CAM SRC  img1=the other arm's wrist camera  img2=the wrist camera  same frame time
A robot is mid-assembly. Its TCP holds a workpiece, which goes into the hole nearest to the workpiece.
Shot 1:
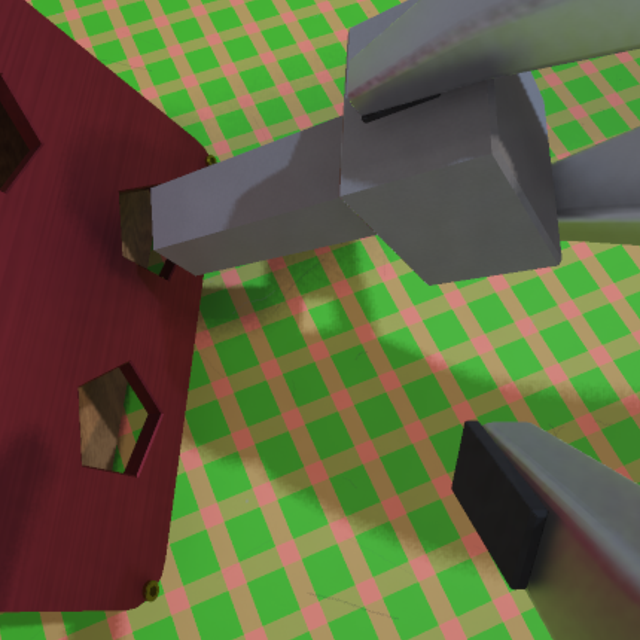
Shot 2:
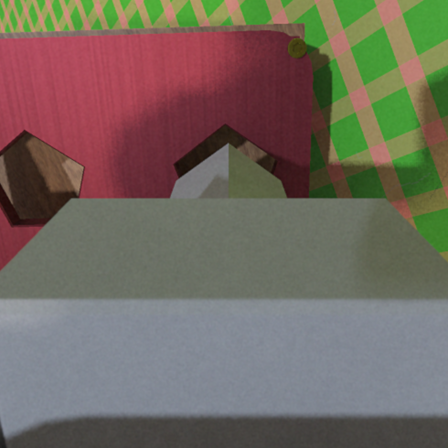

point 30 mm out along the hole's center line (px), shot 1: [219, 208]

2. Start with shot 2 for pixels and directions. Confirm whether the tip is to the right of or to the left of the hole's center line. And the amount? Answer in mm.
0 mm
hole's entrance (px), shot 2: [227, 179]
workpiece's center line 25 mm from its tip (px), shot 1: [241, 208]
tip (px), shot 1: [182, 226]

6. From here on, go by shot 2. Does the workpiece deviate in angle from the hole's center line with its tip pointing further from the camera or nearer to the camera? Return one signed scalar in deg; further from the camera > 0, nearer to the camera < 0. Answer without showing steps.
0
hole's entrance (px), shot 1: [153, 229]
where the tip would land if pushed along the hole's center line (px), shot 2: [228, 184]
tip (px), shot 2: [228, 196]
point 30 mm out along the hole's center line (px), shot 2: [227, 208]
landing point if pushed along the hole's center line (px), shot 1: [153, 234]
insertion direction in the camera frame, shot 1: [-0.74, 0.16, 0.65]

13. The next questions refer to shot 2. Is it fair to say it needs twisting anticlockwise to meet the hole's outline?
Yes

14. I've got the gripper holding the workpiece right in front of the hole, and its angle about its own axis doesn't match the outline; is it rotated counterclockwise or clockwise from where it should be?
It's rotated 2° clockwise from where it should be.

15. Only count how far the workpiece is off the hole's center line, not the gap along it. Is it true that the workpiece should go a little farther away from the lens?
No

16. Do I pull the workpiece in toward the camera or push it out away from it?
Pull it in toward the camera, 2 mm.
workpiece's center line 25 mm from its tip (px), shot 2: [228, 226]
